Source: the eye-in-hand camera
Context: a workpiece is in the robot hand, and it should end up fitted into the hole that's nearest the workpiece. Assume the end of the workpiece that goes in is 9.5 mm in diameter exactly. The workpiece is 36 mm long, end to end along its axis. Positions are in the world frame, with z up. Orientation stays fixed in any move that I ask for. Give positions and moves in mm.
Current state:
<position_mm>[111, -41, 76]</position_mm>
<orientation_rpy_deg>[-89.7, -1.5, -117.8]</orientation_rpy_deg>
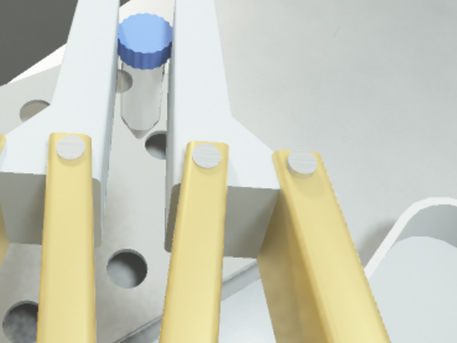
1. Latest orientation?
[-89.7, -1.5, -117.8]

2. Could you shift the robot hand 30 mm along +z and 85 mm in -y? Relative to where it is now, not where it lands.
[0, -85, 30]
